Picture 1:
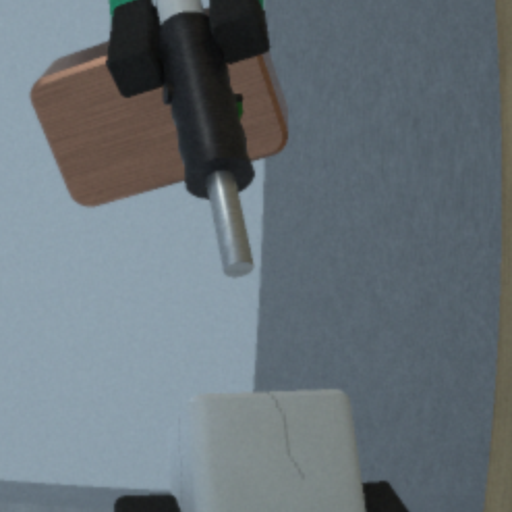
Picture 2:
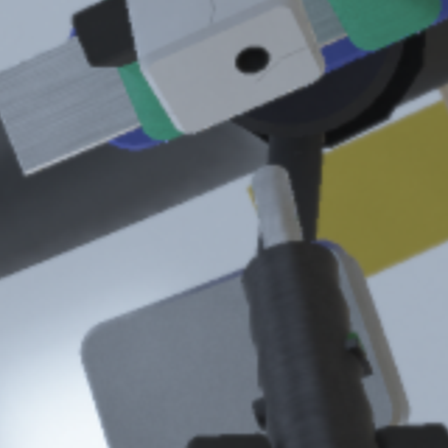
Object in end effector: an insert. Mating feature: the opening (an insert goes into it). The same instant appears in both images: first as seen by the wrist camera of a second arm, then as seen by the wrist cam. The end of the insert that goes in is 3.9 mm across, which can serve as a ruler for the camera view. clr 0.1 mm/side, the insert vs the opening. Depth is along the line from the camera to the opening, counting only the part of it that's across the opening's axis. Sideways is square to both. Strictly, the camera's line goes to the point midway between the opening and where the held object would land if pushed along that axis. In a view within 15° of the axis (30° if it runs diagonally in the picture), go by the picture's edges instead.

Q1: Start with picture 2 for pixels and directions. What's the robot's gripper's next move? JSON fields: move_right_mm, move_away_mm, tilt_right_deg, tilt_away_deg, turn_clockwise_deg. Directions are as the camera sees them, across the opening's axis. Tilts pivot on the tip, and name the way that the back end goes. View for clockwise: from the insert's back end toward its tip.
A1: {"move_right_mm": 1.8, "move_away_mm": 0.0, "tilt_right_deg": 2, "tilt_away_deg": 3, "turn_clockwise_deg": 0}

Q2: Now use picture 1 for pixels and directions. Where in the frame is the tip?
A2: [238, 269]

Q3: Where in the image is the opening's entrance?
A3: [273, 411]

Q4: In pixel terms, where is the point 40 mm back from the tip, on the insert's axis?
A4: [187, 35]

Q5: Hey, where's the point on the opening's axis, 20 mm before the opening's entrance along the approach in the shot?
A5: [251, 258]

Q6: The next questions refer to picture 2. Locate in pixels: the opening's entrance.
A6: [252, 60]

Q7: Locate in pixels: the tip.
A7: [269, 178]

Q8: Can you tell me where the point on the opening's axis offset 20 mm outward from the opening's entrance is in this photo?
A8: [289, 183]

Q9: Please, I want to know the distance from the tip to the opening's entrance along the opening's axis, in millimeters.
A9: 18.6 mm

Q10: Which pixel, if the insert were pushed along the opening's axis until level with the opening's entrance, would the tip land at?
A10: [237, 64]

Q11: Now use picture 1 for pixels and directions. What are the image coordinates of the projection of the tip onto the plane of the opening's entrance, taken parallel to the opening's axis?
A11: [258, 412]
